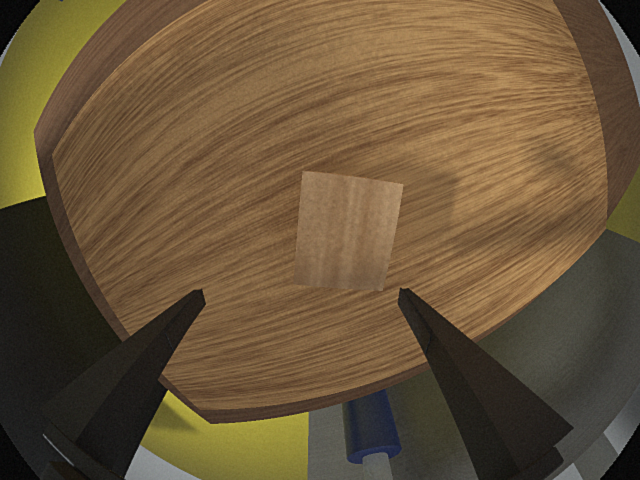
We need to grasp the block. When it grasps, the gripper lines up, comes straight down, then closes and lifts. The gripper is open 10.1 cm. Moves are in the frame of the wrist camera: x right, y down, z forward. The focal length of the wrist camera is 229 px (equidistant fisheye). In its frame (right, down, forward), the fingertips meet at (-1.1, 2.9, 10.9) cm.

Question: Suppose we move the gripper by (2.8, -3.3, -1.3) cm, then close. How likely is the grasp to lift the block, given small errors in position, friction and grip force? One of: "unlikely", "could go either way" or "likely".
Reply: unlikely

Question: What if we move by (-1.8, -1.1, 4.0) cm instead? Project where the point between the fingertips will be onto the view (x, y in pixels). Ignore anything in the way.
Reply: (275, 267)

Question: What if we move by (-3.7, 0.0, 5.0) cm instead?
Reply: (253, 280)

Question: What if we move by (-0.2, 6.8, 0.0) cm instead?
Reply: (297, 406)

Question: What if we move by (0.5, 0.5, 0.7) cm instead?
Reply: (308, 305)

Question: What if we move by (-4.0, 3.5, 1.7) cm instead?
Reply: (238, 343)

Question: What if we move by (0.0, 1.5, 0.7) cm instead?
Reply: (300, 323)

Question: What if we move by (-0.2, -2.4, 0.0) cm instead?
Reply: (293, 250)
